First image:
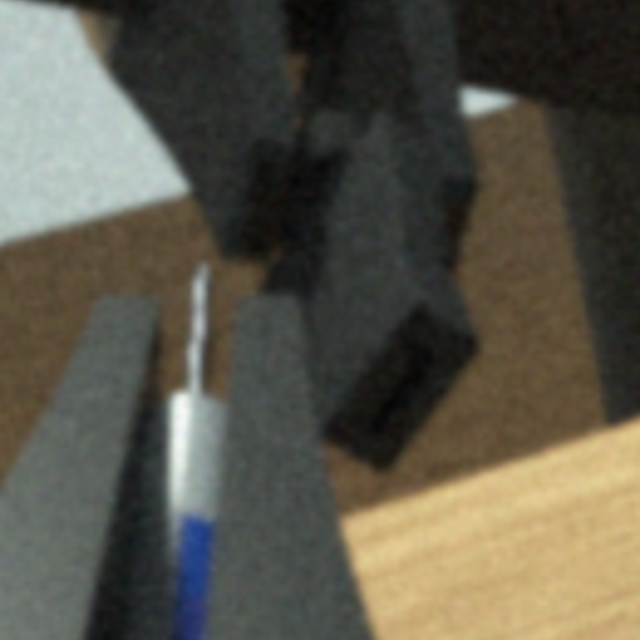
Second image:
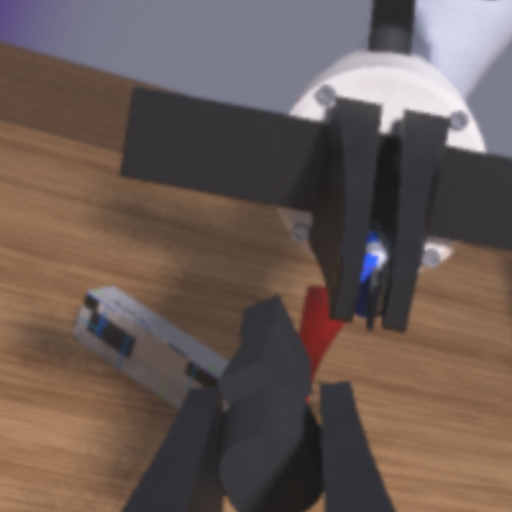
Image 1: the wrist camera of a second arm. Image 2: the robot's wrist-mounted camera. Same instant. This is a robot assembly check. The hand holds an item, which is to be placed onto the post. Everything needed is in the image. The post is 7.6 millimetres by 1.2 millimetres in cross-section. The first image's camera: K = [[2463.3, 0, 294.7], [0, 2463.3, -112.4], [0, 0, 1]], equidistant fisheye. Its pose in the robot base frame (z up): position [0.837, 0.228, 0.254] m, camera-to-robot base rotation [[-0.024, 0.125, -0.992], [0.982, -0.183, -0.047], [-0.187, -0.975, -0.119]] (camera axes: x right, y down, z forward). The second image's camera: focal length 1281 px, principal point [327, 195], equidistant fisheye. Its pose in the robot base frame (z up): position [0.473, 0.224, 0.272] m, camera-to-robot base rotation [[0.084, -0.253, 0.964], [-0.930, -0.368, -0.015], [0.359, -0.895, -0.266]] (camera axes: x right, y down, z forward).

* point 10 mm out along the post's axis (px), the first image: [209, 253]
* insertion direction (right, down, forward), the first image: [0.00, 0.30, -0.95]
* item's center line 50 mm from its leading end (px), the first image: [340, 189]
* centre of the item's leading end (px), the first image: [400, 392]
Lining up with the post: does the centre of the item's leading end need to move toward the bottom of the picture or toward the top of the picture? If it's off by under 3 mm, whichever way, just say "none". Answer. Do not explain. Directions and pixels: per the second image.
up
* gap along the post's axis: 1 mm
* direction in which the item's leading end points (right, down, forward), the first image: [0.07, 0.18, -0.98]
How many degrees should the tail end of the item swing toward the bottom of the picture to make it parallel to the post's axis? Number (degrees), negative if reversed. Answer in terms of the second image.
-8
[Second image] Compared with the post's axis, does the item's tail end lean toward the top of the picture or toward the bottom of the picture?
down
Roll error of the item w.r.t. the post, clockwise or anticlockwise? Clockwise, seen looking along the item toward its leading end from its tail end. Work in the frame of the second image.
anticlockwise
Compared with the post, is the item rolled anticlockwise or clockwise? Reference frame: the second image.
anticlockwise
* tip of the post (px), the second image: [373, 308]
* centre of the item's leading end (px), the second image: [277, 335]
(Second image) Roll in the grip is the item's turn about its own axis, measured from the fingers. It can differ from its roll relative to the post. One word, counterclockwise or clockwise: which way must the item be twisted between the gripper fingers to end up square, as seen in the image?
clockwise
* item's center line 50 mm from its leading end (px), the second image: [270, 464]
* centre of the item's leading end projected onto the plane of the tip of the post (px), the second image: [277, 334]
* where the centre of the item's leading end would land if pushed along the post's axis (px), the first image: [401, 399]
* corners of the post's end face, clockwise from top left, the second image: [374, 285], [381, 286], [372, 331], [365, 330]
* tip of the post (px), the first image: [205, 313]
